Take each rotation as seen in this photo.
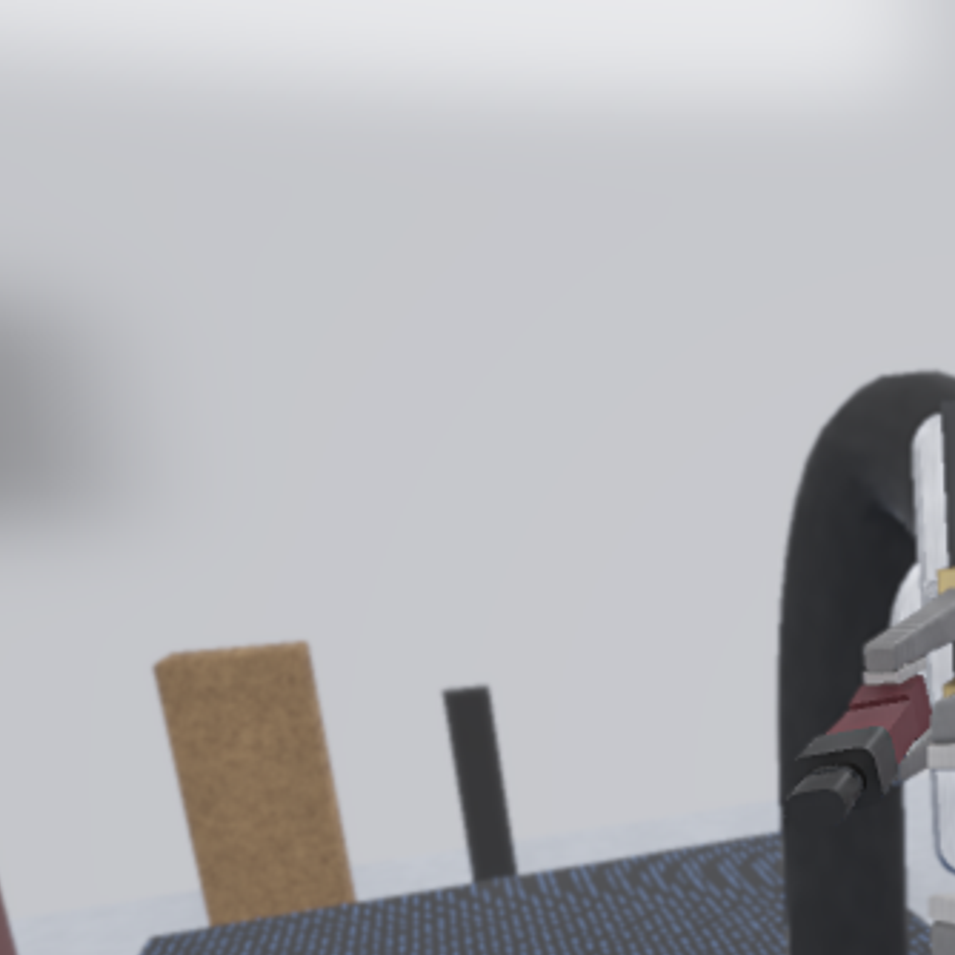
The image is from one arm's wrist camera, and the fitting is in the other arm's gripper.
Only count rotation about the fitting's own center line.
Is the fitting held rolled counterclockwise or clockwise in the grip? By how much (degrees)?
Counterclockwise, 9°

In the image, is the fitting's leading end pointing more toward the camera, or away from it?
Toward
